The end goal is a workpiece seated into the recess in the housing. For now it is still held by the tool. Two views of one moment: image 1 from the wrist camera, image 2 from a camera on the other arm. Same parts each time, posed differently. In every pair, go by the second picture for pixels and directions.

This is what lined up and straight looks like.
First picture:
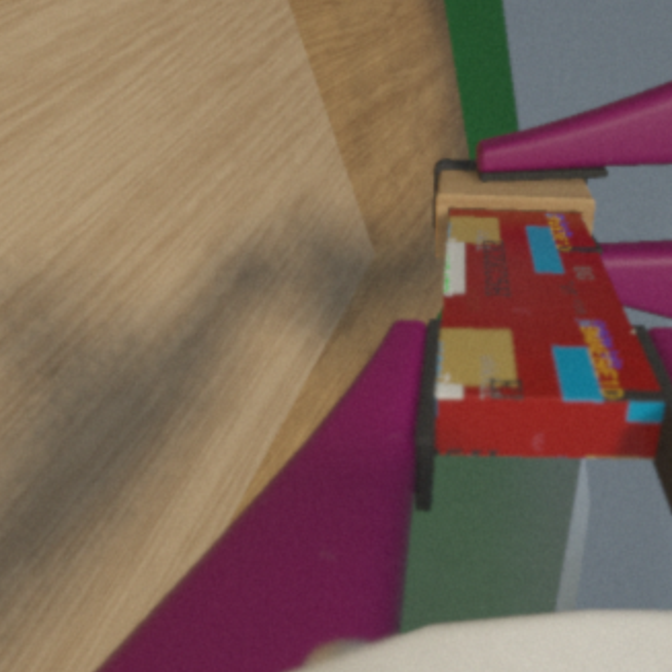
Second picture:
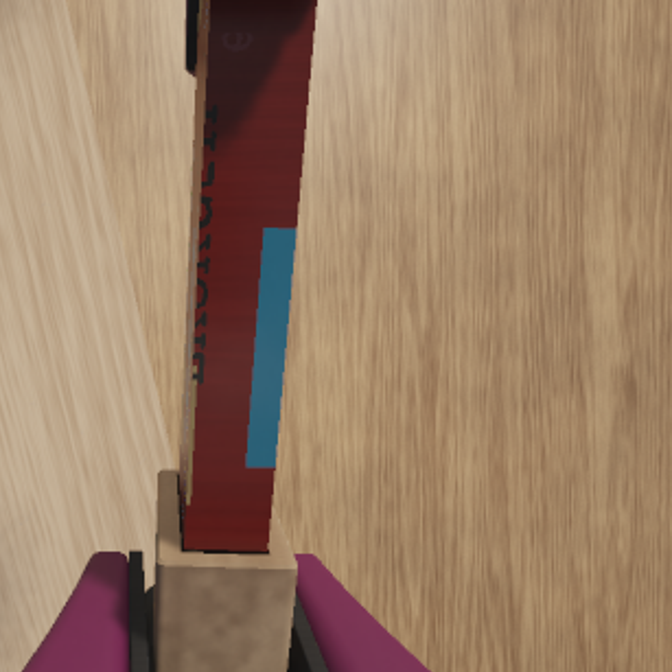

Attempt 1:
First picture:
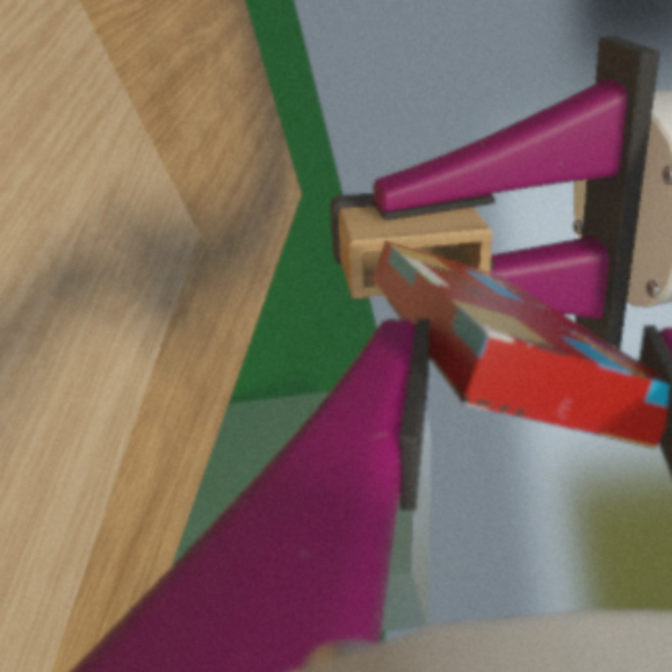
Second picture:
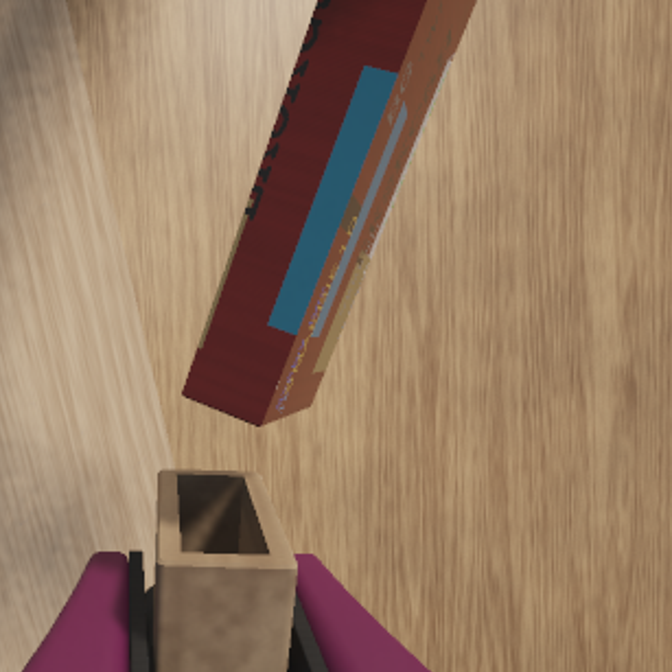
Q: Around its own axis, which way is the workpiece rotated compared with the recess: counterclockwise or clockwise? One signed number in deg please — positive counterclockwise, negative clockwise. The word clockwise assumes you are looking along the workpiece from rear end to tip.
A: -22
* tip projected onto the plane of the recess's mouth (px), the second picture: (245, 510)

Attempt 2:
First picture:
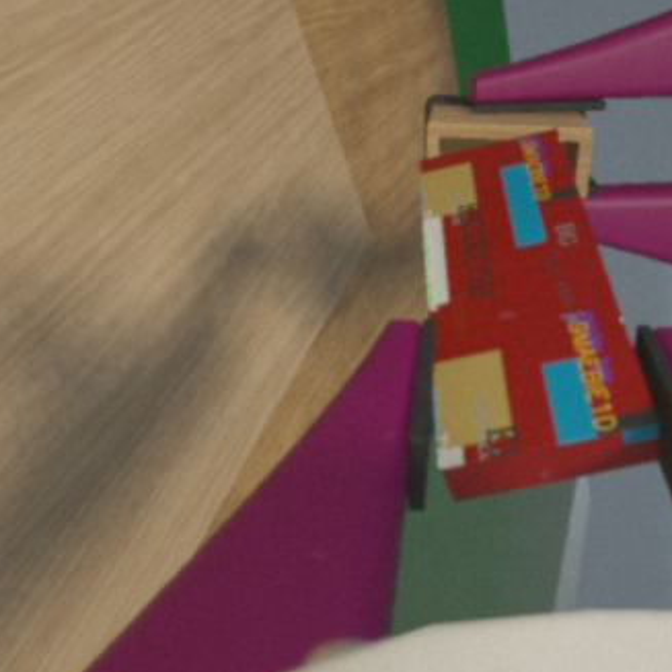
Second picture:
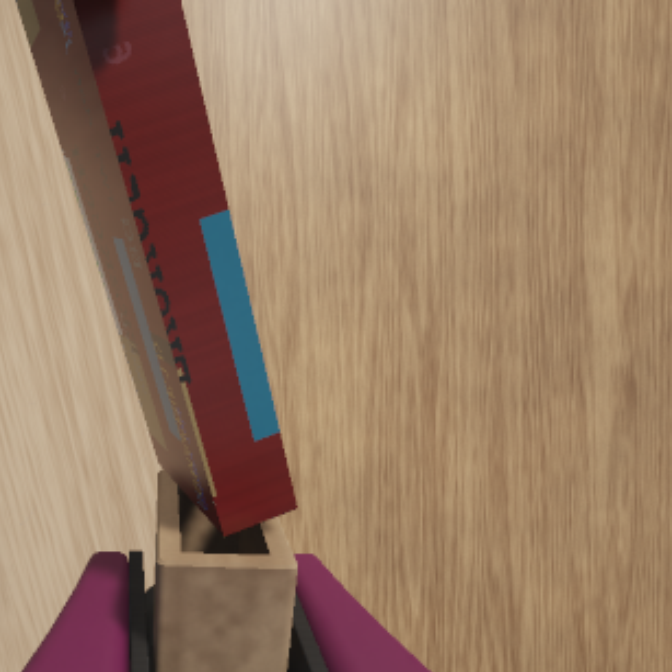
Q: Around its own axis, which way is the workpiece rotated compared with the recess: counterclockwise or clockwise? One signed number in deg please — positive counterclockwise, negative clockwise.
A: 15
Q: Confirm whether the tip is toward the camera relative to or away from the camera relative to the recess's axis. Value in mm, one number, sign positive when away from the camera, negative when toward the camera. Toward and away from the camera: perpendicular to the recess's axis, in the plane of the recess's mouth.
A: 4
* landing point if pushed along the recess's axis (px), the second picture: (218, 499)

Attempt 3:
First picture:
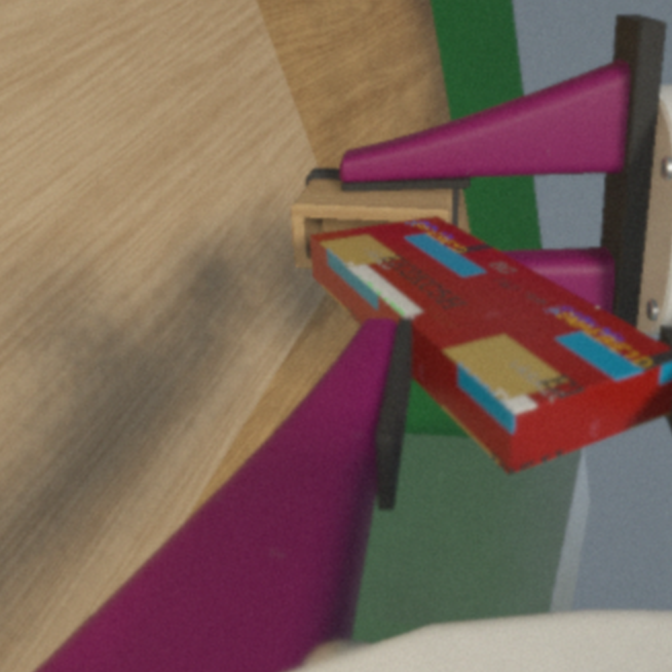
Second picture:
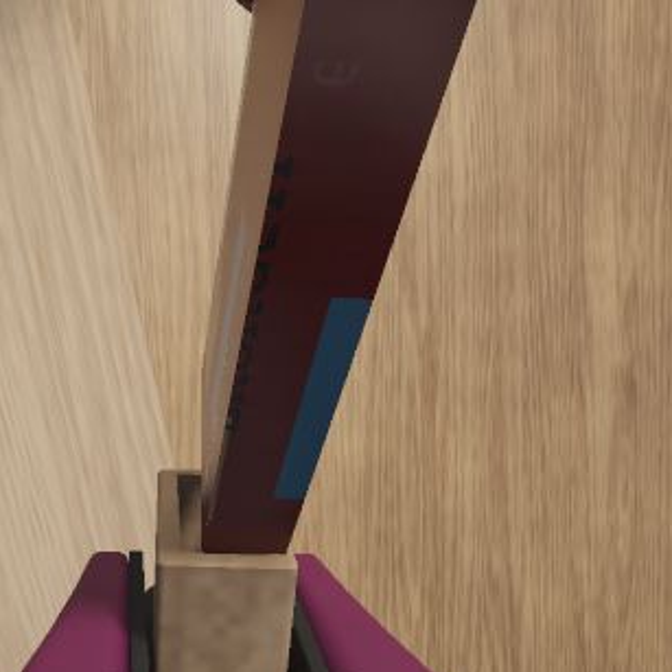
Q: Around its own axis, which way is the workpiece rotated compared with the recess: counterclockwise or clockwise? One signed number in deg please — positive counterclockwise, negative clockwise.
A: 0
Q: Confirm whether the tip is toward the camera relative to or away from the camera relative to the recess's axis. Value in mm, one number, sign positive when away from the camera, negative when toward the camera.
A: -2
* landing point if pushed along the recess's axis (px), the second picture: (234, 516)

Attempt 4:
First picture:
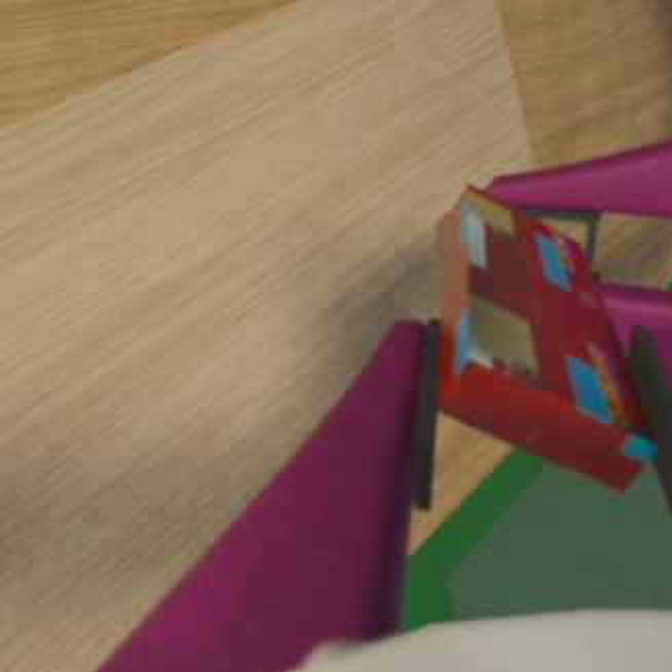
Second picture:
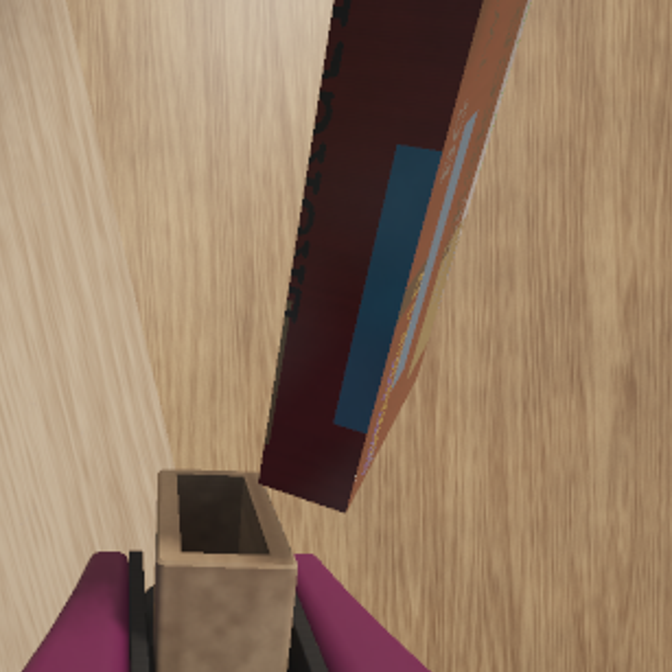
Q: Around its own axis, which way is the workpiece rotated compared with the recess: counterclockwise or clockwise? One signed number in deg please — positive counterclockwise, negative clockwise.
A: -27
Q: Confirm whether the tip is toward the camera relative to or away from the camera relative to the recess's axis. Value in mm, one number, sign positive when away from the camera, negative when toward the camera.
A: -5
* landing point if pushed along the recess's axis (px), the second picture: (331, 533)
